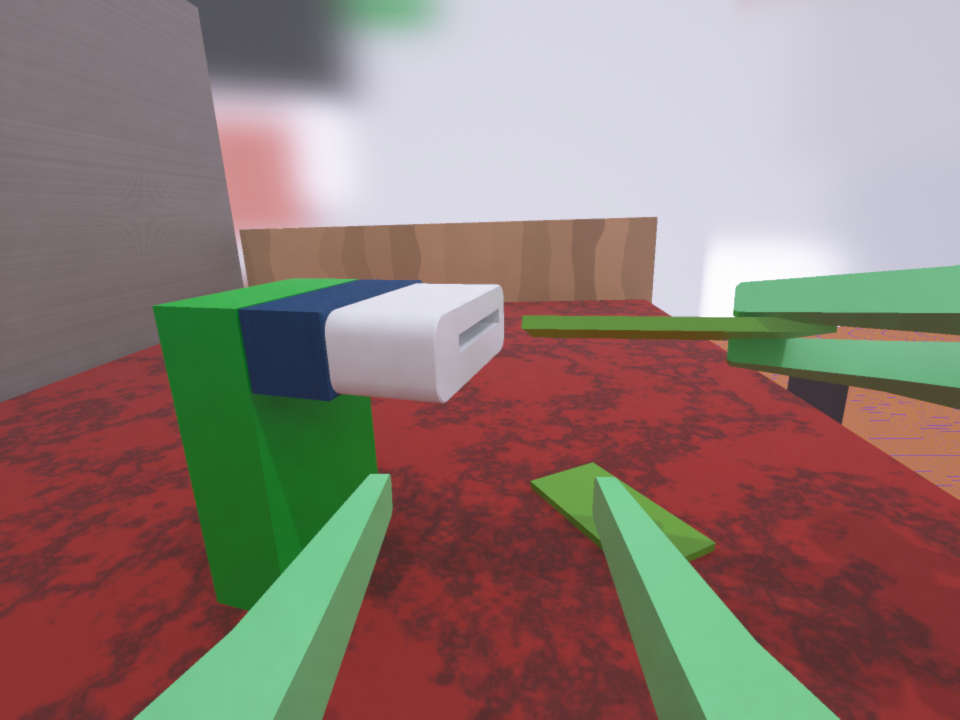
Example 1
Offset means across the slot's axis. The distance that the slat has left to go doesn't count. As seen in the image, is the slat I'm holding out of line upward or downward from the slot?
upward

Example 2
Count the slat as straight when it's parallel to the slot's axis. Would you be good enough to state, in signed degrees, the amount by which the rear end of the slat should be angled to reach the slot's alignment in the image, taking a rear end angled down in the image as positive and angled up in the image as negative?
+2°

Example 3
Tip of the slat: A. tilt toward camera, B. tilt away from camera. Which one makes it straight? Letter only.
B
